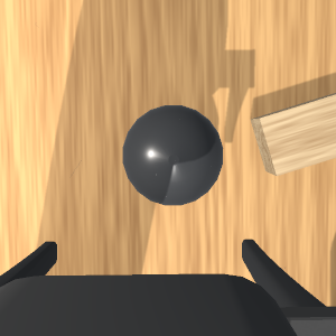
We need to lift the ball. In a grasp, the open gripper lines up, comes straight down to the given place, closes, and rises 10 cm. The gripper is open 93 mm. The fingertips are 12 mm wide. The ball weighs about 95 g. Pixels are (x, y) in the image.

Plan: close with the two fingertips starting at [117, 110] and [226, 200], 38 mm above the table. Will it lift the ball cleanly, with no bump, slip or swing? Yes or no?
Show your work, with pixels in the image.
Way in: clear.
The fingers overlap it by 29 mm from their tips.
Width at the pads: 65 mm
Once gripped, the pads press on it about 10° from head-on.
Weight: about 95 g
Center of mass: [172, 155], 1 mm horizontally from the middle of where it's gripped
The pads can hold that.
Answer: Yes
